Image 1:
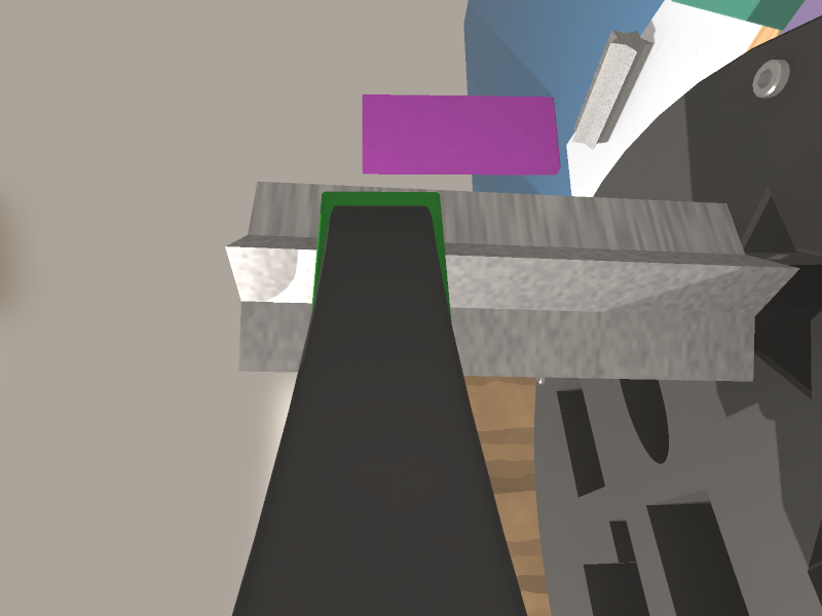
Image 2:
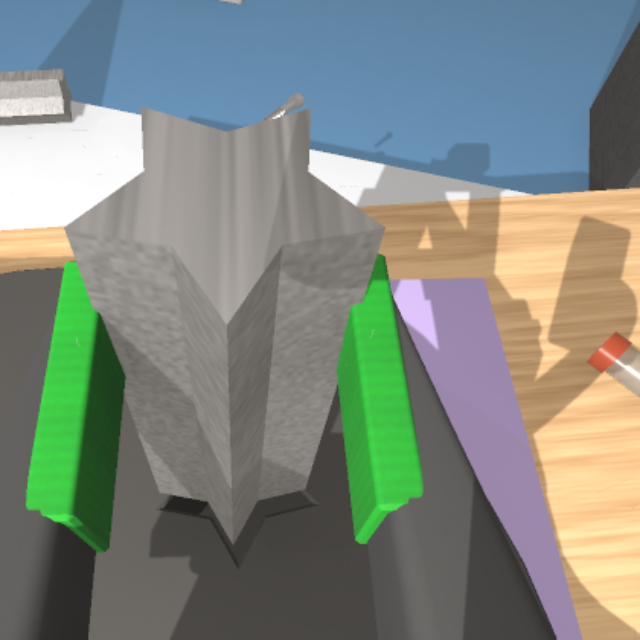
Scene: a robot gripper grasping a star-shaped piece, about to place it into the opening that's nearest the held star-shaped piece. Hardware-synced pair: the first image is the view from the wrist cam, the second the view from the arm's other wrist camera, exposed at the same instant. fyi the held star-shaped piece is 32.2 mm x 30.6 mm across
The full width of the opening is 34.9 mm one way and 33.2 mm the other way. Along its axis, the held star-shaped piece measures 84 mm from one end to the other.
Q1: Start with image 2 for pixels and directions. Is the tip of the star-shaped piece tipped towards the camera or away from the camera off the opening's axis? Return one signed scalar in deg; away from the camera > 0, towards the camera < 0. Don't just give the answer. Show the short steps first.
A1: If it were straight, the star-shaped piece would be seen about 18° from end-on
It's seen about 20° from end-on
Its rear end leans 20 - 18 = 2° away from the camera, so its tip points towards the camera
Final answer: -2
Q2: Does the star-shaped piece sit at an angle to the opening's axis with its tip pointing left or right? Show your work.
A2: Tip at (232, 468)
50 mm back along its center line: (230, 355)
If it were straight, that would be at (219, 363)
The difference has a component of 12.1 px right
At about 6.53 px/mm, that's 12.1 / 6.53 = 1.9 mm
Its rear end leans asin(1.9 / 50) = 2° that way, so its tip points left
Final answer: Left
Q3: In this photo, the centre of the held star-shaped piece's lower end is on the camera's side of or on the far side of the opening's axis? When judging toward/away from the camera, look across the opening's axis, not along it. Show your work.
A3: Image 2: tip at (232, 468), opening at (237, 480)
Image 1: tip at (717, 295), opening at (759, 296)
Let g be the gap along the axis, d the offset away from image 2's camera, and s the offset to the right in image 2
s ≈ -0.8 mm
In image 2 it looks 2.9 mm out along the axis: 0.3 g + 0.95 d + 0.01 s = 2.9
In image 1 it looks 6.3 mm out along the axis: 0.76 g + 0.4 d - 0.51 s = 6.3
Solving: g = 7.4 mm, d = 0.7 mm
Final answer: Far side
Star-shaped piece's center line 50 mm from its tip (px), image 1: (451, 287)
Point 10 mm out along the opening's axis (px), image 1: (707, 296)
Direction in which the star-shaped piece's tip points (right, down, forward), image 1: [1.00, 0.03, 0.07]
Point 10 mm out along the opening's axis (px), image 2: (236, 467)
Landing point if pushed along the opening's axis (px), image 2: (234, 478)
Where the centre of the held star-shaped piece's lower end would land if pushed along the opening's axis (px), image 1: (755, 295)
